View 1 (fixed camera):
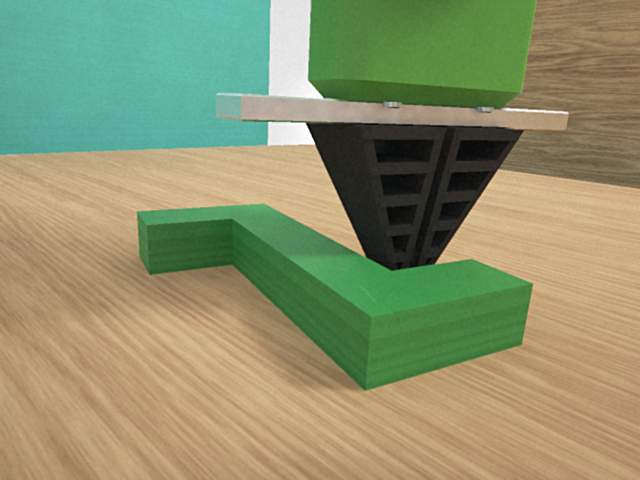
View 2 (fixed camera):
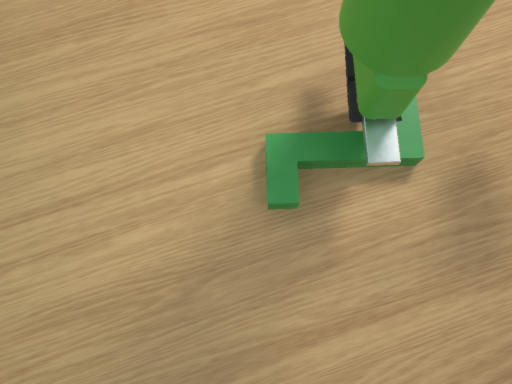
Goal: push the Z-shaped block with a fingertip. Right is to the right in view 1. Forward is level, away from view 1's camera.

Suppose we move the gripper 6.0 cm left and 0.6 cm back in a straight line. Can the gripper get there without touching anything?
No.
